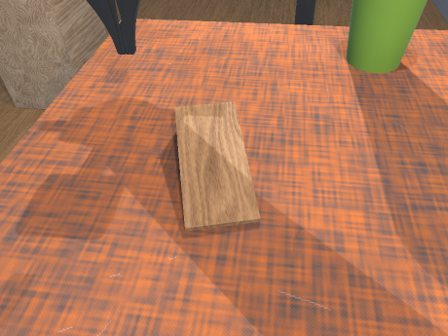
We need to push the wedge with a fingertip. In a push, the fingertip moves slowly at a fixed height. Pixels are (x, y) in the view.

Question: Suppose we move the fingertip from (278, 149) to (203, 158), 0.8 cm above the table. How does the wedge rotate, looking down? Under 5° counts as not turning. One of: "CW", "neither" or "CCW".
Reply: CW
